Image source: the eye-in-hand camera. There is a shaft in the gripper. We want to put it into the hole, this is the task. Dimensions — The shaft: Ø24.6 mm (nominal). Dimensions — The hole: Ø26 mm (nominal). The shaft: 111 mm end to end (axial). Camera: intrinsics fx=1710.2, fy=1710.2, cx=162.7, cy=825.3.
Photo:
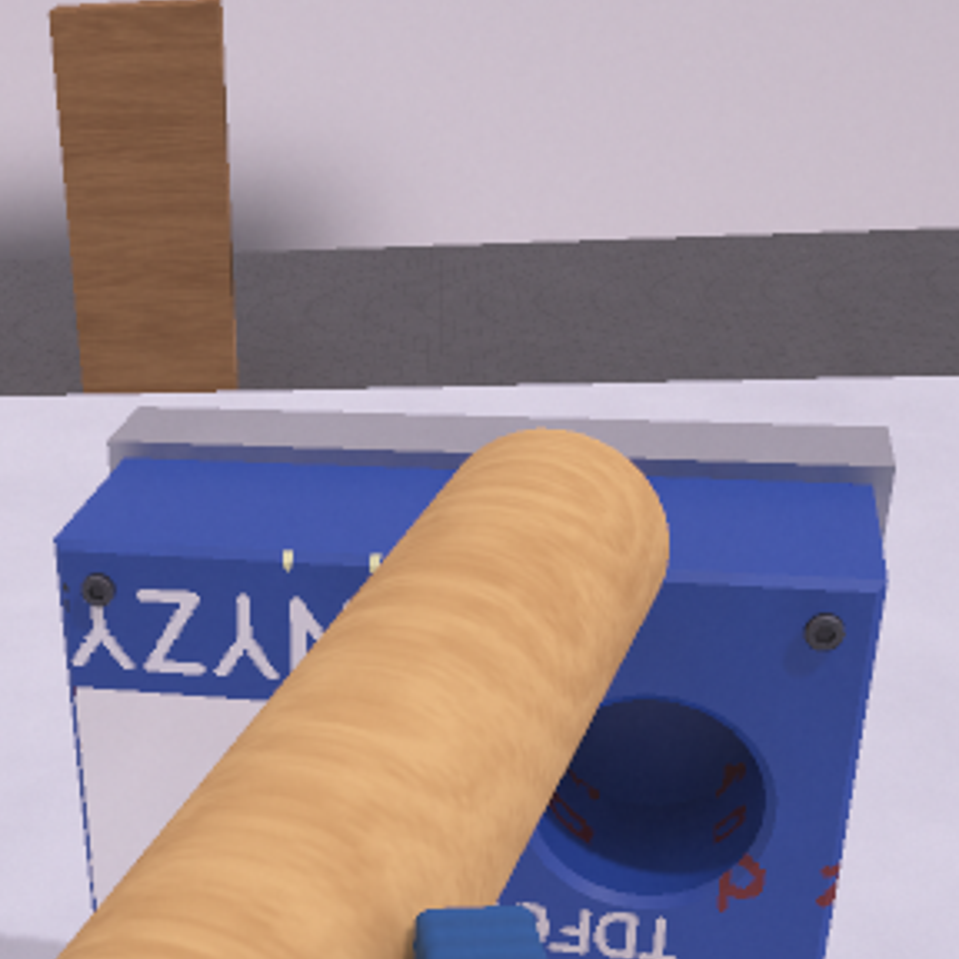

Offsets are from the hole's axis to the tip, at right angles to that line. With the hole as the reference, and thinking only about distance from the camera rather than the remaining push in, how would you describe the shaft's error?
Closer to the camera than the target
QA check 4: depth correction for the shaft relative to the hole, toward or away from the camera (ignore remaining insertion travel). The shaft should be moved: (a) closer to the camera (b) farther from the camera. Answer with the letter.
b
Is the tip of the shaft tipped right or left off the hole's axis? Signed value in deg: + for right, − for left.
9.6
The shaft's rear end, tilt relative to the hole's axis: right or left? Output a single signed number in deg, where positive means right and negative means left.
-9.6
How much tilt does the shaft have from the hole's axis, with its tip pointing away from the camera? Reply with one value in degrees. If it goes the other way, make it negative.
-3.1
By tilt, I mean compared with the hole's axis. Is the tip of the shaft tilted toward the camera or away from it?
toward
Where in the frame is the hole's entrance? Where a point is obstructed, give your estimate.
(645, 805)
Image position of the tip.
(550, 540)
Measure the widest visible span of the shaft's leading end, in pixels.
235
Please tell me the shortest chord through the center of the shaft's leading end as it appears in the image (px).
212
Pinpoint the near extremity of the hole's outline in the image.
(663, 705)
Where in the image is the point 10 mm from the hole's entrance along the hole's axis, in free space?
(640, 852)
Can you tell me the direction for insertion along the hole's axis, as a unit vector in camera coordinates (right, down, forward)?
[0.28, -0.52, 0.81]
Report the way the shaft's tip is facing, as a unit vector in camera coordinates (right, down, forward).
[0.43, -0.53, 0.73]
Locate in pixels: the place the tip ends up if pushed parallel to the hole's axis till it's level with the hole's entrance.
(552, 532)
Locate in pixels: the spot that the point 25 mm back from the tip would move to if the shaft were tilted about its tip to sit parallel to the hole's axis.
(525, 643)
